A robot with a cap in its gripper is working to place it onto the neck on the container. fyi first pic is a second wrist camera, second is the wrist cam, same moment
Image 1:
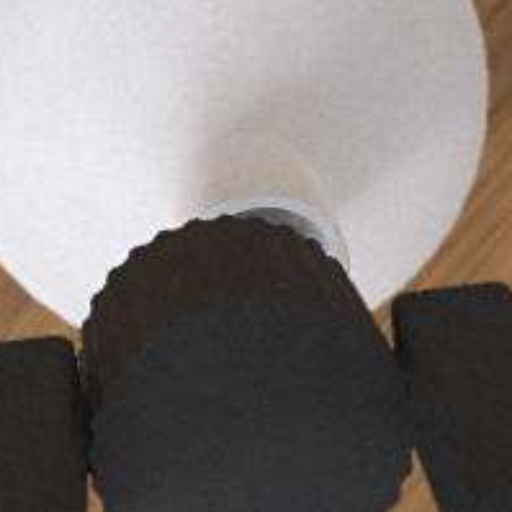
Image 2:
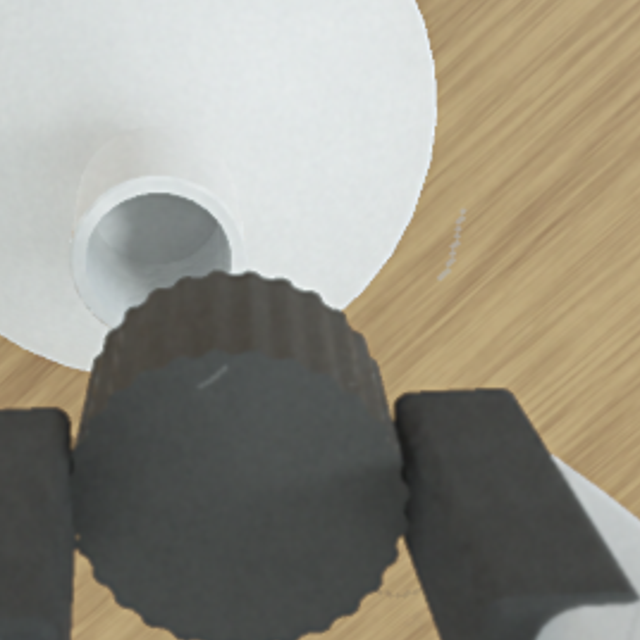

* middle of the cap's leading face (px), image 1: (223, 349)
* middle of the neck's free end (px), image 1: (264, 272)
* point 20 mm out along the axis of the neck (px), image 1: (304, 409)
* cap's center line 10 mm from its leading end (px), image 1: (250, 432)
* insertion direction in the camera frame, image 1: [-0.03, -0.25, 0.97]
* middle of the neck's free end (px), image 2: (158, 261)
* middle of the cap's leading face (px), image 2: (234, 407)
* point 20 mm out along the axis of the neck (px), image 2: (162, 382)
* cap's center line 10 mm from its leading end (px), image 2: (235, 491)
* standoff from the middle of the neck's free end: 17 mm
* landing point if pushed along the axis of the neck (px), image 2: (219, 301)
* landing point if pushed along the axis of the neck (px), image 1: (201, 240)

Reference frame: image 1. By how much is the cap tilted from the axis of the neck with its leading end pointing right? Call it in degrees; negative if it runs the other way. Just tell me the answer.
-4

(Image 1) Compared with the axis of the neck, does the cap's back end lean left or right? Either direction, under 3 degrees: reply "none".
right

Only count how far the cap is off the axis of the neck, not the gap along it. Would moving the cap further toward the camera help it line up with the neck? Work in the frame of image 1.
No

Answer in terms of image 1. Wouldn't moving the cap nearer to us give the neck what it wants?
No

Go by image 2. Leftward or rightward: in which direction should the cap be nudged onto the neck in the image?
Leftward
